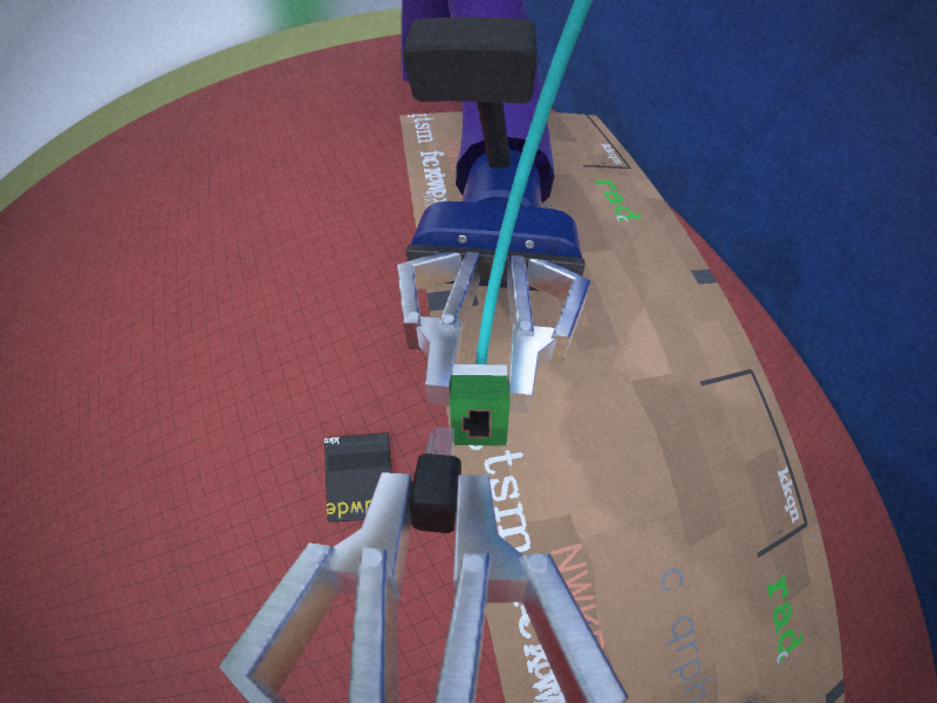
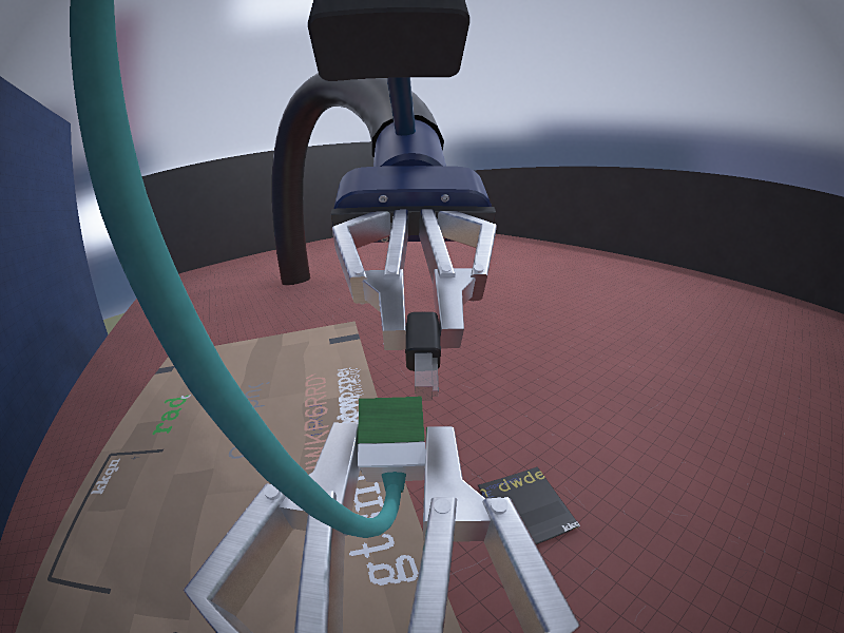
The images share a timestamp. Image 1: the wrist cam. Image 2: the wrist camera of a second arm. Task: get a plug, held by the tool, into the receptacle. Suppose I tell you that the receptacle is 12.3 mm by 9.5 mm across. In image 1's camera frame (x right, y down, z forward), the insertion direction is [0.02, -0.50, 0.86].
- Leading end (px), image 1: [445, 438]
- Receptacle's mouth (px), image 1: [479, 424]
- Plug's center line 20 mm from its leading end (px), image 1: [438, 482]
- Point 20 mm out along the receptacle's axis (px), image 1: [479, 463]
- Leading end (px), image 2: [423, 394]
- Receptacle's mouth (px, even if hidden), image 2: [391, 410]
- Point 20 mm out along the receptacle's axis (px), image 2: [390, 363]
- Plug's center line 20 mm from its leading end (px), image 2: [423, 350]
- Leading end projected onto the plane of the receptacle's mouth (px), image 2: [425, 410]
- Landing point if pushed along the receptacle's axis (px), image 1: [446, 426]
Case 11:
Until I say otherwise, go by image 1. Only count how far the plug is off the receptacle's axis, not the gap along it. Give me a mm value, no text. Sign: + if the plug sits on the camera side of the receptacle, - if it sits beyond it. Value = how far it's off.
-1.8
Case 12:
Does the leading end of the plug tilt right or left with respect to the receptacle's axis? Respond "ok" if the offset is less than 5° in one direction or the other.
ok
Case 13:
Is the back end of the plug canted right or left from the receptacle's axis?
Left
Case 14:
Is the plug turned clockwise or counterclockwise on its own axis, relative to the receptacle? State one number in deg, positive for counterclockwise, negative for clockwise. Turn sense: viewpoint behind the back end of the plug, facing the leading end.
-1
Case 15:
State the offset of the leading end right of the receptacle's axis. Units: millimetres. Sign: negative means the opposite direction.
-12.0
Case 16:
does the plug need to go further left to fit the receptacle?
no
